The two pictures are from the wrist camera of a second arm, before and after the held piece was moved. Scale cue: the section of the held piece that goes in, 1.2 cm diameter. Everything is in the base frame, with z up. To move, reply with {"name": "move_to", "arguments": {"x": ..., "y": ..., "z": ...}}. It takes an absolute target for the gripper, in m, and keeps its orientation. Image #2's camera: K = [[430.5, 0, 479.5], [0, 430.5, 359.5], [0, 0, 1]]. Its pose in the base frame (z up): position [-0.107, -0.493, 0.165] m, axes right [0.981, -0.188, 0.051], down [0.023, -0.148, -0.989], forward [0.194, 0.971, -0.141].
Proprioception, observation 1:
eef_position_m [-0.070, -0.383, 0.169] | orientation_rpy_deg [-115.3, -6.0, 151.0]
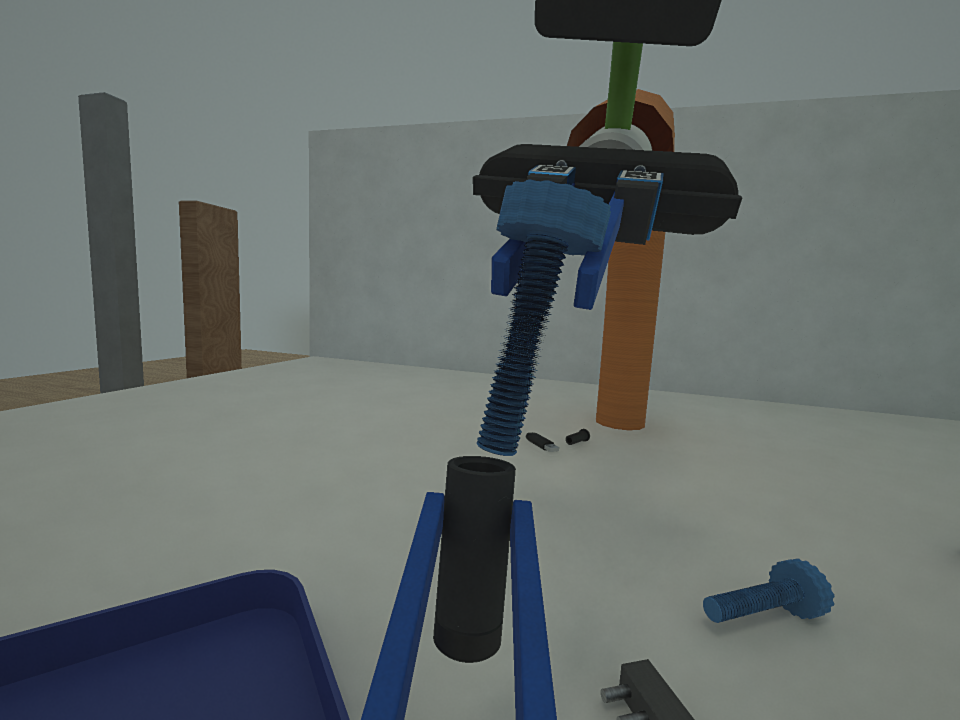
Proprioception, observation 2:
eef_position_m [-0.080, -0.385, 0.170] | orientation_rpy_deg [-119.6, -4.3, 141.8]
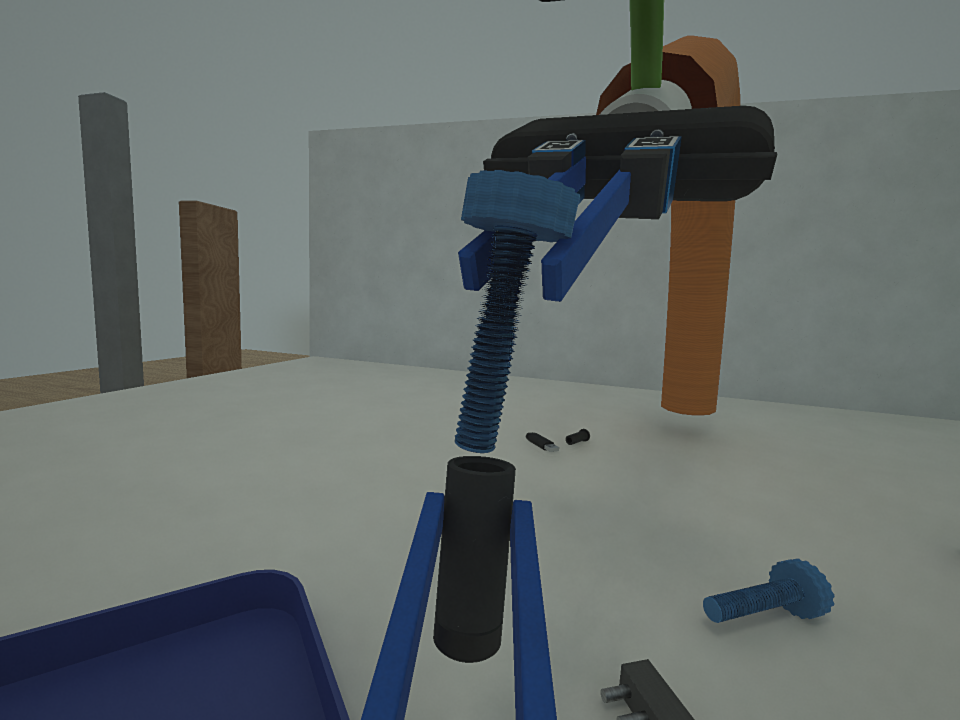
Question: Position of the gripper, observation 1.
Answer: [-0.070, -0.383, 0.169]
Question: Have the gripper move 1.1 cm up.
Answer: {"name": "move_to", "arguments": {"x": -0.080, "y": -0.385, "z": 0.181}}
